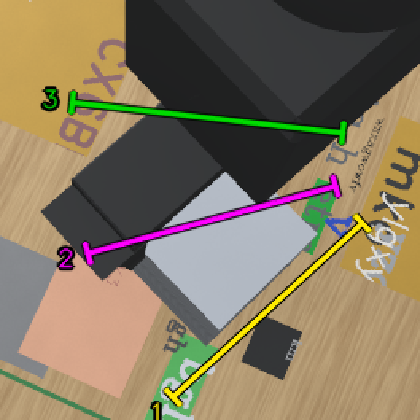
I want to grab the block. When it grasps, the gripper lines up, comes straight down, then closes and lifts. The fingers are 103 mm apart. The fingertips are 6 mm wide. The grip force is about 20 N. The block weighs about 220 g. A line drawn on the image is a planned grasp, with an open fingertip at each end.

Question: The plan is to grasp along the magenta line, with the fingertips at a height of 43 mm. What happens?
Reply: It's held firmly, and lifts cleanly.
